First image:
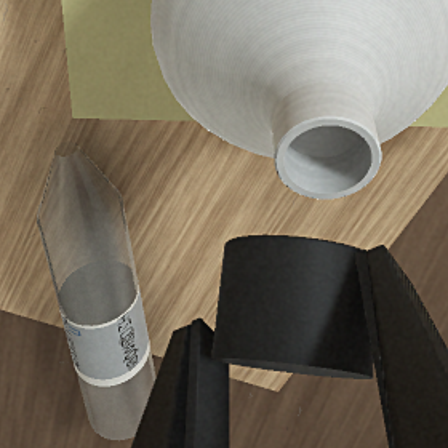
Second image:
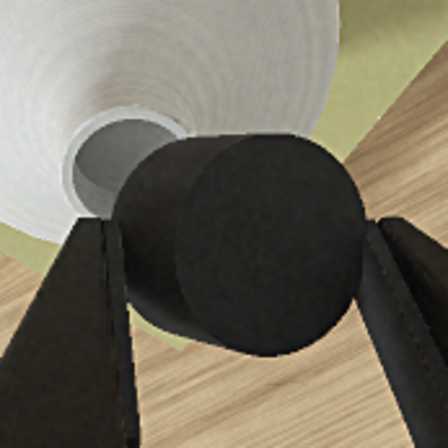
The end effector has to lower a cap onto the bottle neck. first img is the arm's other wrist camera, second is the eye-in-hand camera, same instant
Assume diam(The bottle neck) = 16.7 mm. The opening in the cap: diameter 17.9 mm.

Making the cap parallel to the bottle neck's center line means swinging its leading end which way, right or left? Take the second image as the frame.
right

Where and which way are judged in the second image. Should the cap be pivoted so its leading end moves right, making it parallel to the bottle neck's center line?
yes

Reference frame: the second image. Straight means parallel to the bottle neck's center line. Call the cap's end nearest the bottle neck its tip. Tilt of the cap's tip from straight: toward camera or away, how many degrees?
Away, 21°

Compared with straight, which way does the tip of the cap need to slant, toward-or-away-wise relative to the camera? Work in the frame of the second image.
Toward the camera
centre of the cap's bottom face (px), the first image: (299, 251)
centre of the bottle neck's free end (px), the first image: (327, 160)
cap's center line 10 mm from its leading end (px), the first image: (294, 329)
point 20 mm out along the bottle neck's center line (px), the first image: (343, 262)
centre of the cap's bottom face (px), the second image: (199, 237)
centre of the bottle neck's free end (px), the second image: (131, 173)
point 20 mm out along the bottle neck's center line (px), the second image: (142, 260)
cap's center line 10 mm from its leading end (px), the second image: (248, 243)
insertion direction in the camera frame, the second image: [0.01, -0.52, 0.85]
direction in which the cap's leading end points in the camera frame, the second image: [-0.36, -0.09, 0.93]
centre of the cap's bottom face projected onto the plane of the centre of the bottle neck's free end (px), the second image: (185, 173)
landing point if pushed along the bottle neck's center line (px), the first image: (292, 176)
